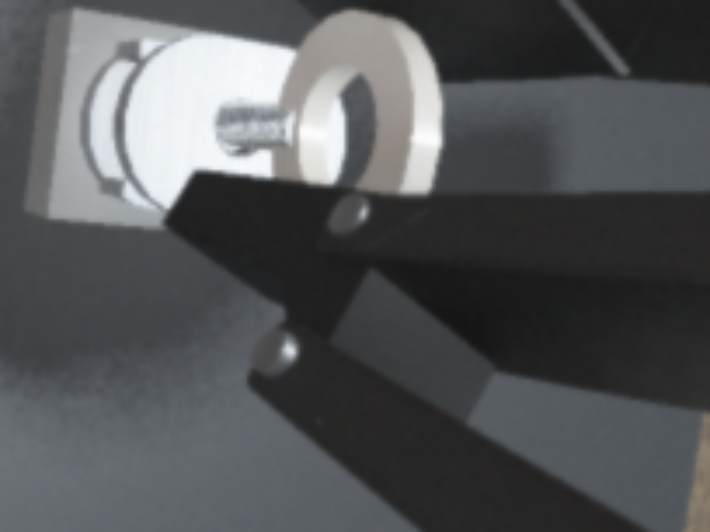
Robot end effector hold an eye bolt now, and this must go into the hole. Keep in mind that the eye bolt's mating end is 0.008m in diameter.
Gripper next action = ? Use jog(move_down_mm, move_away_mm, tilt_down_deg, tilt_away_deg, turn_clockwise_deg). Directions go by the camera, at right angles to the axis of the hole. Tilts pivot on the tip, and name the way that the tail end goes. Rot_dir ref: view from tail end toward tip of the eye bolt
jog(1.0, 2.3, -2, 1, 0)
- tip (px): (232, 122)
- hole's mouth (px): (241, 128)
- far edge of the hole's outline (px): (263, 129)
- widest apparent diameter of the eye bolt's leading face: 45 px
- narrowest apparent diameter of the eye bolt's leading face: 39 px
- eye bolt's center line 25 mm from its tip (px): (312, 130)
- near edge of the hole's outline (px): (218, 127)
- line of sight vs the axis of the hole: 30°
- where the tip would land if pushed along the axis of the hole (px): (230, 122)
